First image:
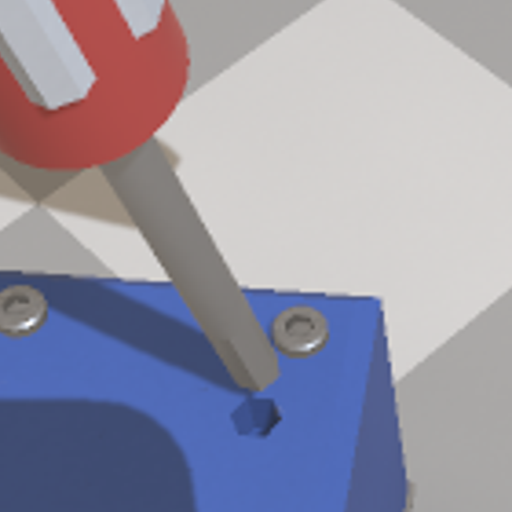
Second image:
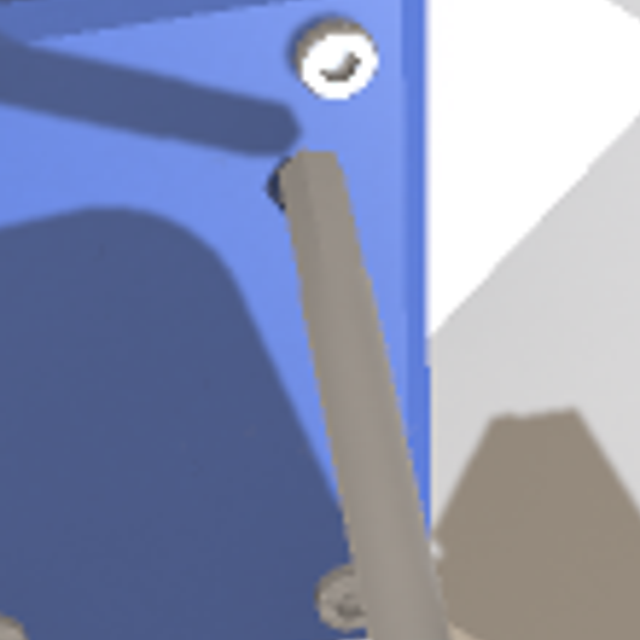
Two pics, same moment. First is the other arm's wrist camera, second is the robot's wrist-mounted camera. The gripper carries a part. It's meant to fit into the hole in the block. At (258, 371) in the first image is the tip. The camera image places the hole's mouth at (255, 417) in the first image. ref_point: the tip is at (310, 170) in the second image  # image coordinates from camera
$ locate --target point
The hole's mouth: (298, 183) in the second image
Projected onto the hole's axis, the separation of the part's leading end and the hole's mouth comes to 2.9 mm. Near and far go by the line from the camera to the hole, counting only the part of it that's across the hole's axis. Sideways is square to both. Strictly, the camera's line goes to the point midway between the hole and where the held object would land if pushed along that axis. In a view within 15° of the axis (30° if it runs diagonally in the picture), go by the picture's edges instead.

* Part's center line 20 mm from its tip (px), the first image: (186, 251)
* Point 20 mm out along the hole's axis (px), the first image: (214, 262)
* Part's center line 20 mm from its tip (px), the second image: (362, 417)
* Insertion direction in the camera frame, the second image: [-0.01, -0.58, 0.81]
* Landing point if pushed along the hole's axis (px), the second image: (299, 146)
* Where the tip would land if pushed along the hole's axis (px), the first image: (263, 391)
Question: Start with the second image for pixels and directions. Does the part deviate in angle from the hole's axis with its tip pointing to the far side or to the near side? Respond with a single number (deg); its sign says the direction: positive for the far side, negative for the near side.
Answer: -8.4
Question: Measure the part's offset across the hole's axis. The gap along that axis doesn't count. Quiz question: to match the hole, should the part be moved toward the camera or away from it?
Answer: Away from it
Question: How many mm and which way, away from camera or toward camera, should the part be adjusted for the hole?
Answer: 2.2 mm away from the camera.
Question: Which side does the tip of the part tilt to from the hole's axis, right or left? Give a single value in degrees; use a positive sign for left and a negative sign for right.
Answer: -7.0
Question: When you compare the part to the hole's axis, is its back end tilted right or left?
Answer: Left
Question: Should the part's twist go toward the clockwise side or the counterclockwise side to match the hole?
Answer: counterclockwise
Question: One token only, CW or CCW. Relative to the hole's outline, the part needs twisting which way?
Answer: CCW
